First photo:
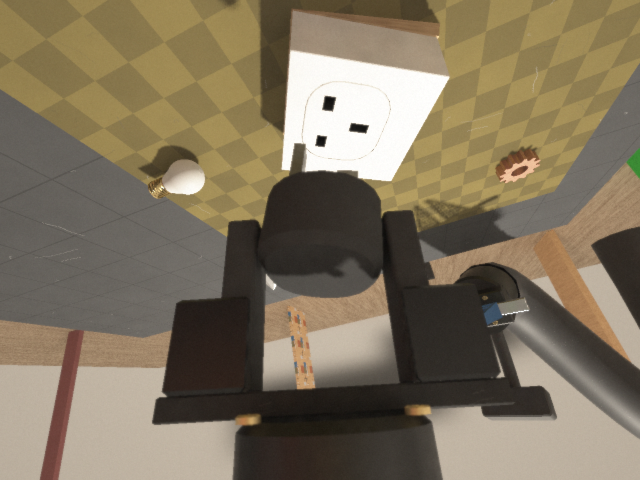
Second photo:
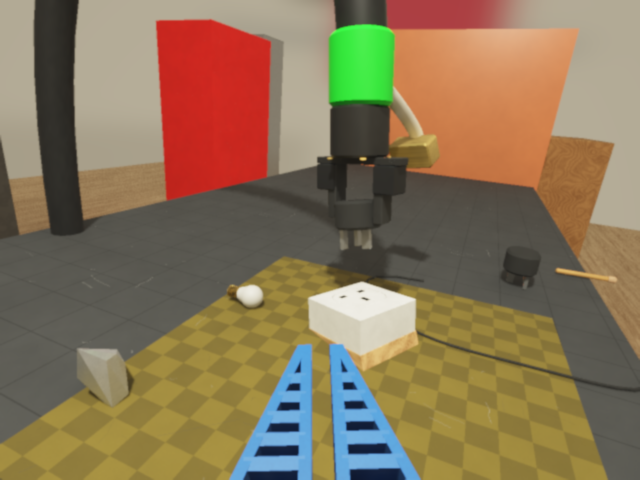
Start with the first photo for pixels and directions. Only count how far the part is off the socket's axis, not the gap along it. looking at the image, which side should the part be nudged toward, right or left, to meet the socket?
right
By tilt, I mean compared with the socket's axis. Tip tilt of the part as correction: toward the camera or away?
As correction, the tip should be tilted 2.5° toward the camera.
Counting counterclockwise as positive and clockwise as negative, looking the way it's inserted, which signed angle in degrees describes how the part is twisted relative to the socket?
11.3°
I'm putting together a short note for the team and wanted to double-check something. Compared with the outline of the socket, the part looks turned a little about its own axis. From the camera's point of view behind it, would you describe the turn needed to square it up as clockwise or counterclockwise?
Clockwise
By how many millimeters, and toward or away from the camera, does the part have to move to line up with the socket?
14 mm away from the camera.
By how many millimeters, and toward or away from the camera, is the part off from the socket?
14 mm toward the camera.
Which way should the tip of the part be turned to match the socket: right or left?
Left
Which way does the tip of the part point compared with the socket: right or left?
Right
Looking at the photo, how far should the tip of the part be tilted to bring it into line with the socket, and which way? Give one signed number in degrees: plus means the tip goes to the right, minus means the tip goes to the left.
-4.2°
